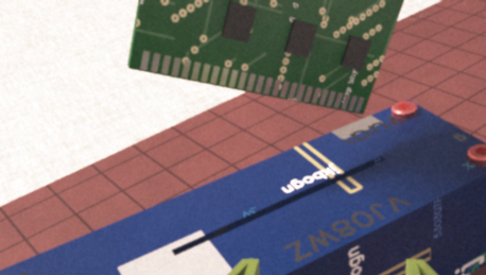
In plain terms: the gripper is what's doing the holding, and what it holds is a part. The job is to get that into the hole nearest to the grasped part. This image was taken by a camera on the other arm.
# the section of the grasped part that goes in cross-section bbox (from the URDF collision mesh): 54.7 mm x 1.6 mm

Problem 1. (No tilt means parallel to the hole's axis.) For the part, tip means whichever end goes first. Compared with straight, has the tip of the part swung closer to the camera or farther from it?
closer

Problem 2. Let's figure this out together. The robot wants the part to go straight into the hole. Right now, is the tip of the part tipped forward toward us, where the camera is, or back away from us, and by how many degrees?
Forward toward us, 10 degrees.

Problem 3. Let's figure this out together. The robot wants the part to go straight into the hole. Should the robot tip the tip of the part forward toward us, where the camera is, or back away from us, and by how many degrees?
Back away from us, 10 degrees.

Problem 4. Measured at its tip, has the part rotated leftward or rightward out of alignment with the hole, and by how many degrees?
Leftward, 27°

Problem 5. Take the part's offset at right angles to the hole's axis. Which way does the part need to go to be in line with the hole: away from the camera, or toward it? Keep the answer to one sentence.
It needs to go toward the camera.

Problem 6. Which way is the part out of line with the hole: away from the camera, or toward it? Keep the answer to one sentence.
It is out of line away from the camera.

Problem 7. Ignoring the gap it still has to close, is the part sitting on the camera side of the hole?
No

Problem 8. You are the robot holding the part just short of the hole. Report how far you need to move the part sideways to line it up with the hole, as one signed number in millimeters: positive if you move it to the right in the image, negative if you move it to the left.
+1.1 mm

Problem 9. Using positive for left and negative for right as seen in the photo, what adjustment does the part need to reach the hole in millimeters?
-1.1 mm

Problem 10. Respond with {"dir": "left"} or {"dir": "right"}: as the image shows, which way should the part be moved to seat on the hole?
{"dir": "right"}
